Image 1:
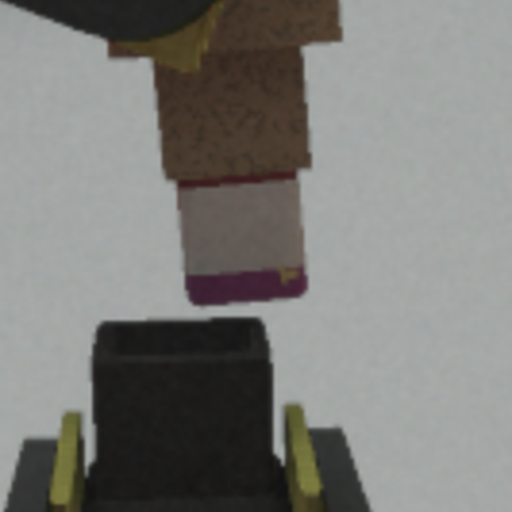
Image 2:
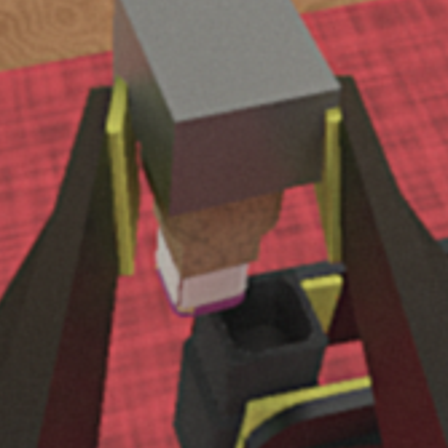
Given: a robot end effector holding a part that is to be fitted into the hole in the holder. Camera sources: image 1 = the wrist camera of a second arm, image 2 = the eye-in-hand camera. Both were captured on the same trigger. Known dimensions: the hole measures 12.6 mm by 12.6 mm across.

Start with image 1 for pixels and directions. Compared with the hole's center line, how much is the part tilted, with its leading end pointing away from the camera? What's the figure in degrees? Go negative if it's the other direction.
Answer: -3
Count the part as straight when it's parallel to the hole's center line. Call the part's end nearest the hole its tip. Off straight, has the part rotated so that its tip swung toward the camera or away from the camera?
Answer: Toward the camera
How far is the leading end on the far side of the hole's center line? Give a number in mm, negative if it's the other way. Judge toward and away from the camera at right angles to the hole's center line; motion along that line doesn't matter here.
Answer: +8
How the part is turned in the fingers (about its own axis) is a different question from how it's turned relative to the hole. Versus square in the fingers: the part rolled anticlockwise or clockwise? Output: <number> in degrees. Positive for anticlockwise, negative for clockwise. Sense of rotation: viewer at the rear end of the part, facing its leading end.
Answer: +17
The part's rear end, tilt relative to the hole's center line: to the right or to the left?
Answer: Left
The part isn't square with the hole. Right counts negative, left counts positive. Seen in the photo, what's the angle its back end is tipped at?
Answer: 4°
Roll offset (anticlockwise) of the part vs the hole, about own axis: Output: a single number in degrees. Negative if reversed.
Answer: +2
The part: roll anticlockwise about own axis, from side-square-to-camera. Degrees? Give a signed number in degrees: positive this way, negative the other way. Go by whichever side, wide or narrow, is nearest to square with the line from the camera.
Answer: +3
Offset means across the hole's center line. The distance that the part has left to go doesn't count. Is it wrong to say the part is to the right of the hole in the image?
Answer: No
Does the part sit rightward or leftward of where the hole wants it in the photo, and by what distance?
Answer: Rightward, 6 mm
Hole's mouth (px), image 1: (180, 336)
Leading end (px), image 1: (246, 294)
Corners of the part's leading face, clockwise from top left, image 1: (188, 290), (296, 280), (307, 297), (192, 308)
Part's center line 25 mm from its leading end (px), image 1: (222, 24)
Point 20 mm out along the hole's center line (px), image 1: (173, 113)
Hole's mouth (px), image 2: (264, 313)
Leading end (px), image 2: (199, 283)
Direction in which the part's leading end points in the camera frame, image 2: [-0.14, 0.70, 0.70]
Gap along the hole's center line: 2 mm
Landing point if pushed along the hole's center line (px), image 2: (198, 292)
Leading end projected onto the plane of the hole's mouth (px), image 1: (246, 315)
